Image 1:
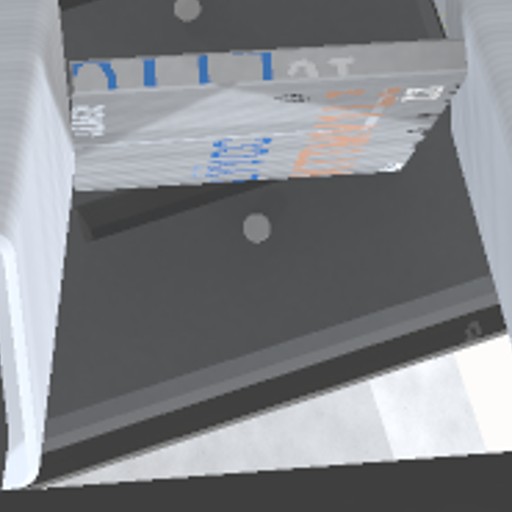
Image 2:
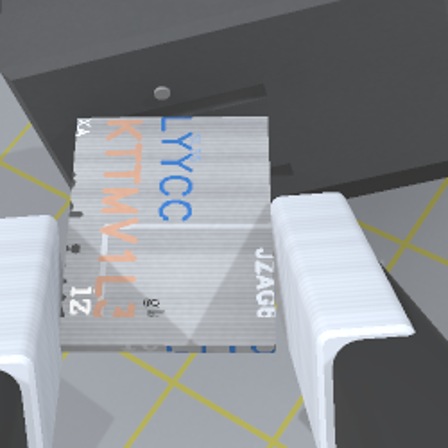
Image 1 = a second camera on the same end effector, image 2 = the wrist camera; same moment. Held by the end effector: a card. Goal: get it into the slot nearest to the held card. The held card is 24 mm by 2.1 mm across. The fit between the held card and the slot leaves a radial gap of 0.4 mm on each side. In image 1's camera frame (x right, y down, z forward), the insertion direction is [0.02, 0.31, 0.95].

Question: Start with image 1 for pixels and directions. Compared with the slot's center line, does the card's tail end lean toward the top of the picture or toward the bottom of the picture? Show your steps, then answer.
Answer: Leading end at [237, 167]
30 mm back along its center line: [268, 73]
If it were straight, that would be at [225, 87]
The difference has a component of 14.3 px toward the top of the picture
At about 16.31 px/mm, that's 14.3 / 16.31 = 0.9 mm
Its tail end leans asin(0.9 / 30) = 2° that way, so its leading end points toward the bottom of the picture
So: Up

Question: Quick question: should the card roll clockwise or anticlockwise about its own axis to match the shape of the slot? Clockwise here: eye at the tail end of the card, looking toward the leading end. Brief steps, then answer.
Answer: Across its leading end, its midline runs from [74, 177] to [398, 157]
Matched to the slot, that would run from [81, 214] to [390, 120]
So it's rolled about 13° clockwise
So: Anticlockwise
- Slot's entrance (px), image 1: [239, 173]
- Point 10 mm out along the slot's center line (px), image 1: [236, 150]
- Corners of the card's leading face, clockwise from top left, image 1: [74, 163], [396, 143], [399, 171], [75, 191]
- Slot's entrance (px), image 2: [171, 112]
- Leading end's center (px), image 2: [172, 121]
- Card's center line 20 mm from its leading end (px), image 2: [169, 256]
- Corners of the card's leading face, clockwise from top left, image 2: [77, 116], [267, 115], [267, 125], [79, 127]
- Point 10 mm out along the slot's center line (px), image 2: [176, 175]
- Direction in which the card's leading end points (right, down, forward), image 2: [0.03, -0.79, 0.61]
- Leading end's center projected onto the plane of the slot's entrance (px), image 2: [171, 113]
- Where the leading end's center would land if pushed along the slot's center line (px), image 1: [237, 169]
